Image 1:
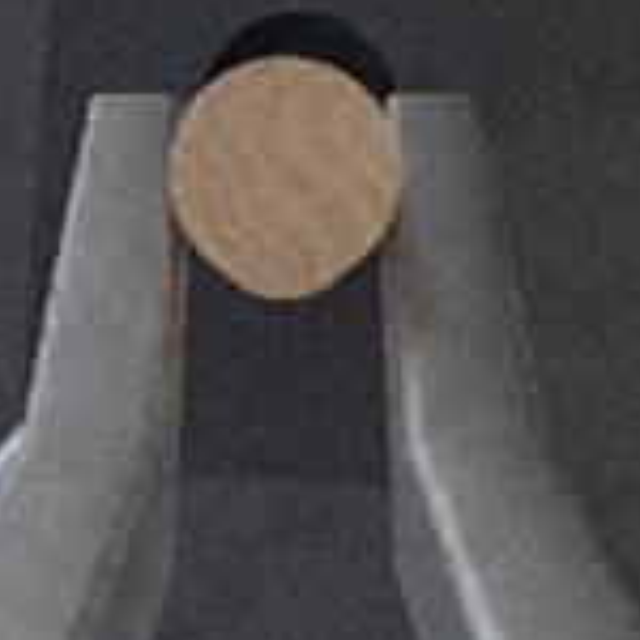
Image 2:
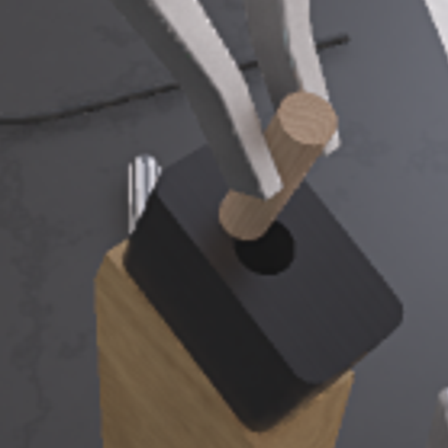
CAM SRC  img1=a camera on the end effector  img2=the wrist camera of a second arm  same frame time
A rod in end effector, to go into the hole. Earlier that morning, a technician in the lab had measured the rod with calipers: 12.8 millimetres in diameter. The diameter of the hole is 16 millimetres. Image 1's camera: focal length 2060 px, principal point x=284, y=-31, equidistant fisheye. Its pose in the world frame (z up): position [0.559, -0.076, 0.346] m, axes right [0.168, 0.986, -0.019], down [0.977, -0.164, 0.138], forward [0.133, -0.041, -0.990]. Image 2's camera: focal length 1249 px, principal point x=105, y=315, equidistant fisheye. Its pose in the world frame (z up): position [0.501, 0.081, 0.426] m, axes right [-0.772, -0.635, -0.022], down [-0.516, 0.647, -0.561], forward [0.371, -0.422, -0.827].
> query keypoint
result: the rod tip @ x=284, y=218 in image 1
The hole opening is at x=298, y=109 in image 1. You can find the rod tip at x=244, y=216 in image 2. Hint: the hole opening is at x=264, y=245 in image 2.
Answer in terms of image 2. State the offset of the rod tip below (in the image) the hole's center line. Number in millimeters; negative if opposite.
-7.5
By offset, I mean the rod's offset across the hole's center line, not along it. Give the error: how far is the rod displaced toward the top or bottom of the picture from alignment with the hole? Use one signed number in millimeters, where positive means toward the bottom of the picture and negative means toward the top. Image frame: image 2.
-7.5 mm
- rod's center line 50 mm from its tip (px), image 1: x=284, y=173
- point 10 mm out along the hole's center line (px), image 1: x=299, y=95
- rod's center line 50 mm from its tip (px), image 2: x=306, y=120
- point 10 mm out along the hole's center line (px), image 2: x=276, y=229
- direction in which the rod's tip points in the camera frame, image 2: [-0.16, 0.34, 0.93]
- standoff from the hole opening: 0.2 mm
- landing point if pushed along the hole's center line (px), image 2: x=244, y=216
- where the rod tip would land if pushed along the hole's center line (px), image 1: x=284, y=218
